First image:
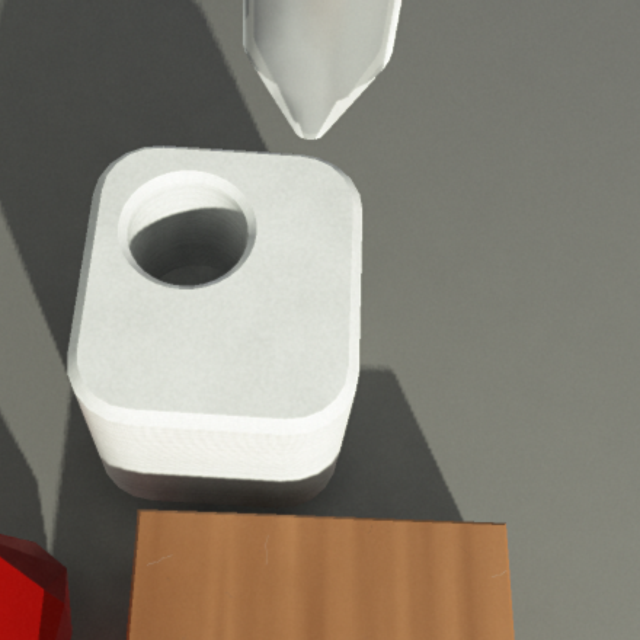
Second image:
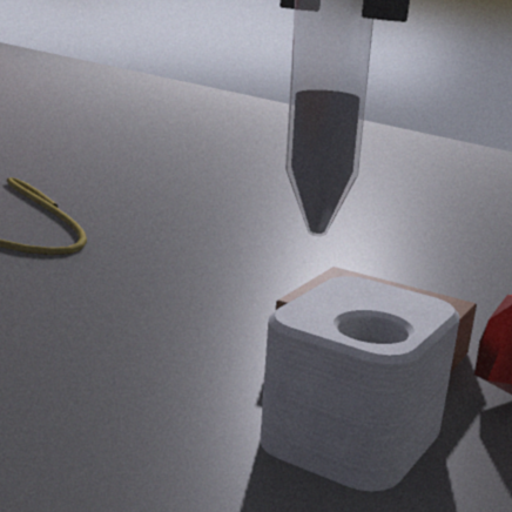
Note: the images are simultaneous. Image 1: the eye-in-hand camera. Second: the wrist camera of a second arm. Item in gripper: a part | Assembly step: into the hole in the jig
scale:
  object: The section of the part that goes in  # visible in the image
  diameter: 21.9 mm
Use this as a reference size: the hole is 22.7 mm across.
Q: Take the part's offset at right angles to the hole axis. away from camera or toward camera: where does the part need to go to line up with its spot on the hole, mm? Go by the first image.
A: toward camera, 2.8 mm
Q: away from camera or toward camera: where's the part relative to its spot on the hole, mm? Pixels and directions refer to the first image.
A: away from camera, 2.8 mm
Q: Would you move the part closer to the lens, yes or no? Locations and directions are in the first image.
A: Yes
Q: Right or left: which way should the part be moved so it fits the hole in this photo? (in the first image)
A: left
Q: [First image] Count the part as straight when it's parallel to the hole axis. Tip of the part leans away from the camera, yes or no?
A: No
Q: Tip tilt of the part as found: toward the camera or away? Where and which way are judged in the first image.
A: As found, the tip is tilted 2° toward the camera.
